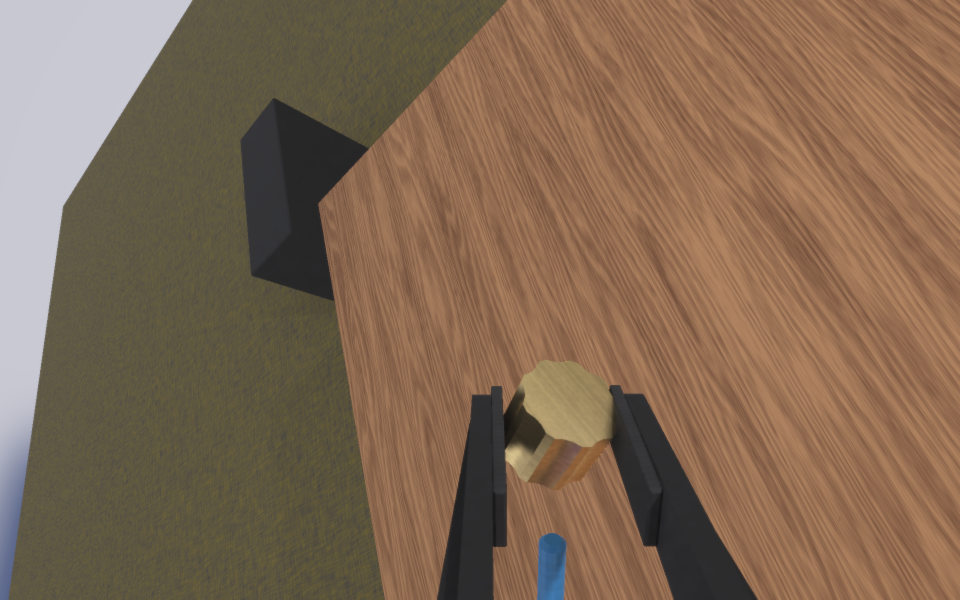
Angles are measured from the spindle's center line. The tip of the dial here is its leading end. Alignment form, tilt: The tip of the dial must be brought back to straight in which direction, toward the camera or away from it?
The tip must be brought back 19.9° toward the camera.
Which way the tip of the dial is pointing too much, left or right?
It points too much to the left.
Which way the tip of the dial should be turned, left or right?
It should be turned to the right.
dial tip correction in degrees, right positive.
19.0
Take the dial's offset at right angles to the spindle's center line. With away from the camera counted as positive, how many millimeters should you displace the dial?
2.9 mm
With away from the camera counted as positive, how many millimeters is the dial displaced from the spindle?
-2.9 mm
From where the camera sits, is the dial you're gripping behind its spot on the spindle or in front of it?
In front
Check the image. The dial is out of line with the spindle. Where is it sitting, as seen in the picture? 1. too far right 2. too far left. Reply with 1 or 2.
2
